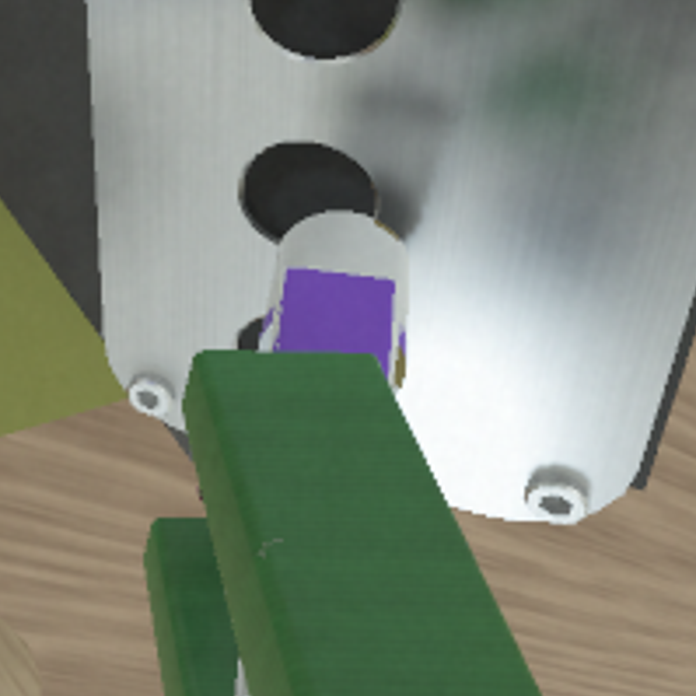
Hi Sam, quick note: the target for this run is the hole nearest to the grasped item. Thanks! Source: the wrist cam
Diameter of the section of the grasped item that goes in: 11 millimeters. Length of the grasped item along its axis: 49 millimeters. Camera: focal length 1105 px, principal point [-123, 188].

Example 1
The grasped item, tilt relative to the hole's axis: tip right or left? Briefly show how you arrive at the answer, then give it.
Tip at [342, 260]
10 mm back along its center line: [334, 327]
If it were straight, that would be at [317, 330]
The difference has a component of 14.3 px right
At about 13.12 px/mm, that's 14.3 / 13.12 = 1.1 mm
Its tail end leans asin(1.1 / 10) = 6° that way, so its tip points left
So: left

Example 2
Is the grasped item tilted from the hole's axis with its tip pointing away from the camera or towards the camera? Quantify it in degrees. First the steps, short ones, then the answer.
If it were straight, the grasped item would be seen about 38° from end-on
It's seen about 34° from end-on
Its tail end leans 38 - 34 = 4° towards the camera, so its tip points away from the camera
So: 4° away

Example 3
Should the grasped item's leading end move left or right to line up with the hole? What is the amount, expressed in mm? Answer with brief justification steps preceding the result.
Tip at [342, 260], hole at [306, 199]
Gap along the axis ≈ 3.7 mm
Pushed straight in, it lands at [350, 237]
Its miss has a component of 54.9 px right
Scale that way ≈ 11.71 px/mm
Offset = 54.9 / 11.71 = 4.7 mm
So: 4.7 mm left

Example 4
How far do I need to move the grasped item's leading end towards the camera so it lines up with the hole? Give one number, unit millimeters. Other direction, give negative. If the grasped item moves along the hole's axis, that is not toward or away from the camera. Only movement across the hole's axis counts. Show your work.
Tip at [342, 260], hole at [306, 199]
Gap along the axis ≈ 3.7 mm
Pushed straight in, it lands at [350, 237]
Its miss has a component of 22.1 px away from the camera
Scale that way ≈ 8.87 px/mm
Offset = 22.1 / 8.87 = 2.5 mm
So: 2.5
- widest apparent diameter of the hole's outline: 136 px
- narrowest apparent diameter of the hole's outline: 104 px
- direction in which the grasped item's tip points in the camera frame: [0.39, -0.50, 0.77]
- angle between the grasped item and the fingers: 22°
